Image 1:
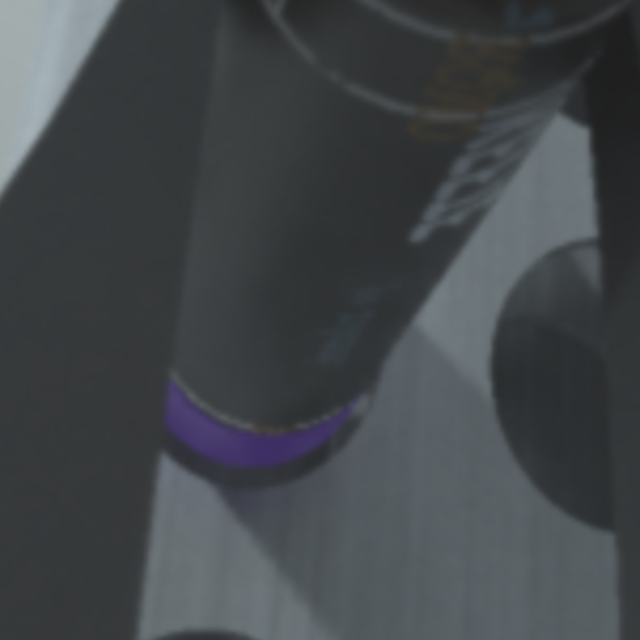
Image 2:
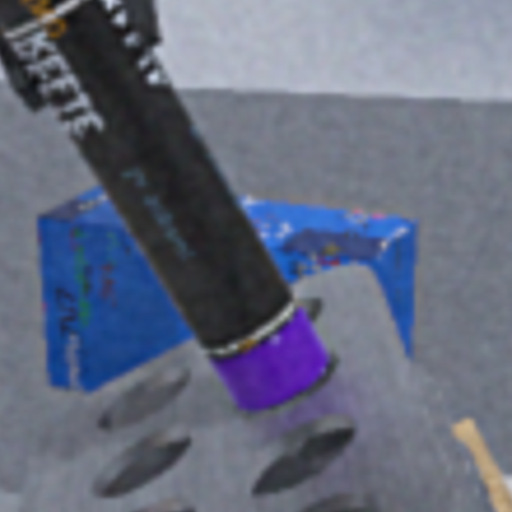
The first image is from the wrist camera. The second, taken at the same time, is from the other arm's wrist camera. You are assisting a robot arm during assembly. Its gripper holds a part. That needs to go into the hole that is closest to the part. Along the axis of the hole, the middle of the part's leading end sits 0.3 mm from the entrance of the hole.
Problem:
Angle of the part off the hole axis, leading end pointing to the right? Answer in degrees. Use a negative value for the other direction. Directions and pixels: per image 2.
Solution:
0.0
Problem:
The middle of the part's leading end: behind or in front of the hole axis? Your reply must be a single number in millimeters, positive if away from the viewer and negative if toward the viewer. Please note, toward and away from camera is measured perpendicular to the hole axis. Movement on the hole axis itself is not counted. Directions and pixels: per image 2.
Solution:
0.0
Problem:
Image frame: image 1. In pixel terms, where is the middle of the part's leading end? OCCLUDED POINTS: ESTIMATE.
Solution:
(255, 330)
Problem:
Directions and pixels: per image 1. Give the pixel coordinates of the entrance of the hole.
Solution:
(254, 331)
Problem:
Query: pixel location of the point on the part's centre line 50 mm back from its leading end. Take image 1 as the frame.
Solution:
(365, 82)
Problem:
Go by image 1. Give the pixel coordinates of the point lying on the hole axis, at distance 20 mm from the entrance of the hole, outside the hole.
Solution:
(289, 252)
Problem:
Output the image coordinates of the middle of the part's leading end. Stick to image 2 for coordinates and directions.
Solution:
(285, 383)
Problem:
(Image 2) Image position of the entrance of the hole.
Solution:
(286, 385)
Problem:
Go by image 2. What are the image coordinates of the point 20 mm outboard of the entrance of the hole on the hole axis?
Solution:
(227, 287)
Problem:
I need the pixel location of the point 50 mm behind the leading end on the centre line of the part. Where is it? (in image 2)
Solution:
(130, 125)
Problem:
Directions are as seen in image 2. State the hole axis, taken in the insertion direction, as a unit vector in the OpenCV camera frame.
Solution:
[0.45, 0.77, 0.46]
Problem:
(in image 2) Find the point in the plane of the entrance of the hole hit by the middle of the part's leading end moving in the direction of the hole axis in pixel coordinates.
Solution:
(286, 385)
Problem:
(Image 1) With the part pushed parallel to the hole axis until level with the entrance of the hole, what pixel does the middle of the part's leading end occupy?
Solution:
(254, 331)
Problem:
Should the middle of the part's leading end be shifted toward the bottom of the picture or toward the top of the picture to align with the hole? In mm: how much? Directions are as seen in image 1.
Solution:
0.0 mm
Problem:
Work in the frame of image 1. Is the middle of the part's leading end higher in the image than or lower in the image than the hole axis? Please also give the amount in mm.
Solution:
0.0 mm
